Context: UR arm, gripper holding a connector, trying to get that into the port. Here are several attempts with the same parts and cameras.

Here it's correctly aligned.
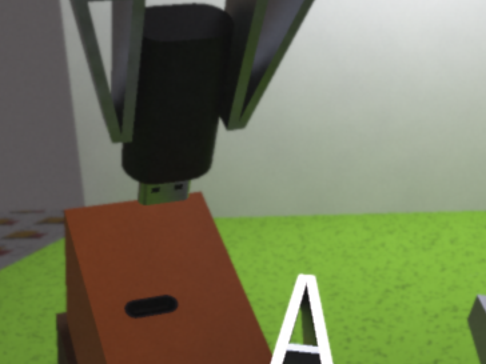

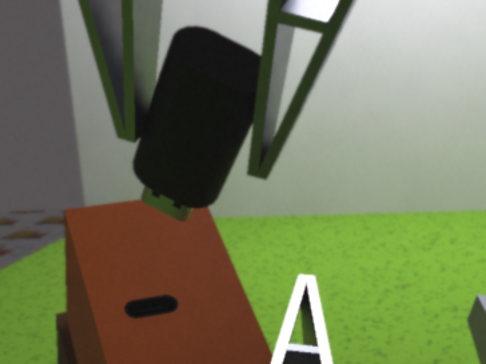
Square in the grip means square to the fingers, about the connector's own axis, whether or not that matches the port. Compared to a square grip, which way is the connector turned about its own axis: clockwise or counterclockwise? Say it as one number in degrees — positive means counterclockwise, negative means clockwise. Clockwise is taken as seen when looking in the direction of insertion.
-1
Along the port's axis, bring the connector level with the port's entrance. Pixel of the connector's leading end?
(153, 312)
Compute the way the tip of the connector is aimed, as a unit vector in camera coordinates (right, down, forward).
[-0.25, 0.52, 0.81]
